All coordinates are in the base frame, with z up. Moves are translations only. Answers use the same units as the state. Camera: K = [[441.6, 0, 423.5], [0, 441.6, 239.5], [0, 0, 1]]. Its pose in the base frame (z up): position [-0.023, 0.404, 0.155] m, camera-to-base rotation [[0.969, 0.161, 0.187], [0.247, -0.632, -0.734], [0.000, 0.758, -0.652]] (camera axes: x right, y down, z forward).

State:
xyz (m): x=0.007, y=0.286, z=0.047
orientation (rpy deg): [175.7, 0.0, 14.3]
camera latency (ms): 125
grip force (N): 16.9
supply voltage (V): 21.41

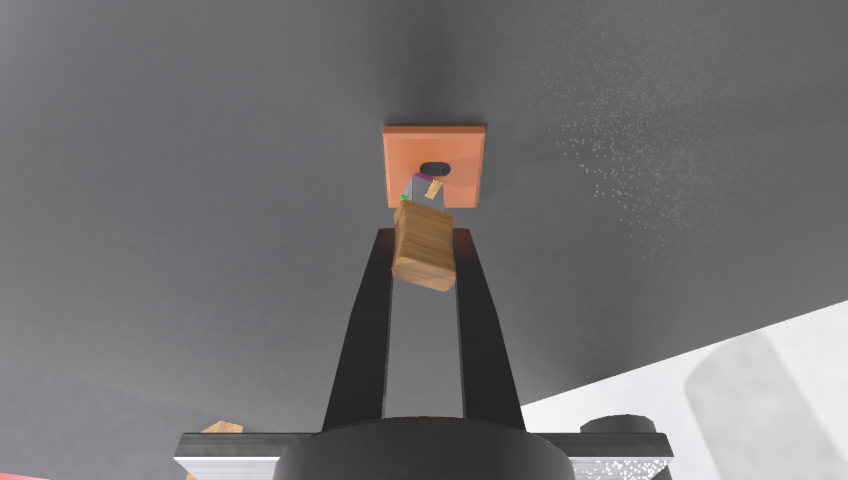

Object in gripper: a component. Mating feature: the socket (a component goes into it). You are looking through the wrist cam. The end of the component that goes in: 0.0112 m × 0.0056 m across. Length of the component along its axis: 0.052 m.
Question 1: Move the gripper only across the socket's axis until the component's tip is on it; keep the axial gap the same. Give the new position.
x=0.010, y=0.292, z=0.047
